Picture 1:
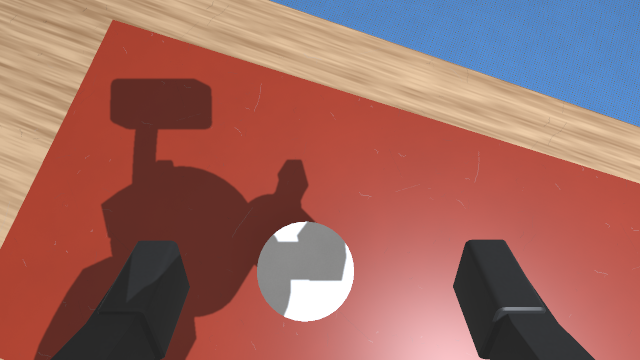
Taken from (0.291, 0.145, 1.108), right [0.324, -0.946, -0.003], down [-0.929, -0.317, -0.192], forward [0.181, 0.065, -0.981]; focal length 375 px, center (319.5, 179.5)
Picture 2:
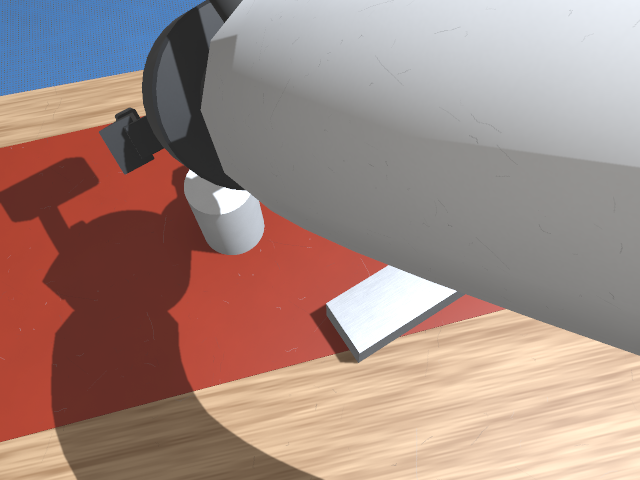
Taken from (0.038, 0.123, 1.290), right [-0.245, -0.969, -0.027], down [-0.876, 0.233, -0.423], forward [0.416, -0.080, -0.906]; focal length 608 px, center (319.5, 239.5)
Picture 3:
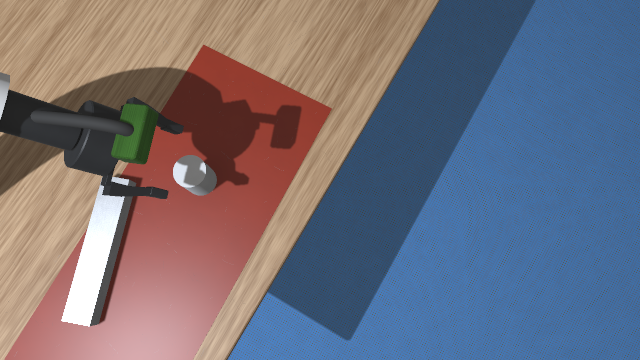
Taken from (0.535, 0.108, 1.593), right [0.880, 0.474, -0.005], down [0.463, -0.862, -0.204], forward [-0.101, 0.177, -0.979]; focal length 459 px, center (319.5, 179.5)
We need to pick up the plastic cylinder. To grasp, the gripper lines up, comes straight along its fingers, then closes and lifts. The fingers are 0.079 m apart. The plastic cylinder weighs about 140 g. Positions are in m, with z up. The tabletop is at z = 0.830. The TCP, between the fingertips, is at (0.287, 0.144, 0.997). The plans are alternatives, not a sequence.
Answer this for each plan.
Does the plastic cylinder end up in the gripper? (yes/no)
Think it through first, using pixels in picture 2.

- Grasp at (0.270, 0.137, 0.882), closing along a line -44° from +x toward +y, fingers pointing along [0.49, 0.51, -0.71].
Open fingertips: (213, 245) and (268, 164)
Their height above the table: 0.052 m
Way in: clear.
The fingers overlap it by 0.022 m from their tips.
Width at the pads: 0.047 m
Once gripped, the pads press on it about 25° from head-on.
Weight: about 140 g
Center of mass: (226, 206)
The pads can hold that.
Answer: yes

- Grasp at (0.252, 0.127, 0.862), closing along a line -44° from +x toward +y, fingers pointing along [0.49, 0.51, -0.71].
Open fingertips: (235, 274) and (287, 194)
Their height above the table: 0.032 m
Way in: clear.
Between the pads: nothing. They close 0.005 m short of it.
Answer: no
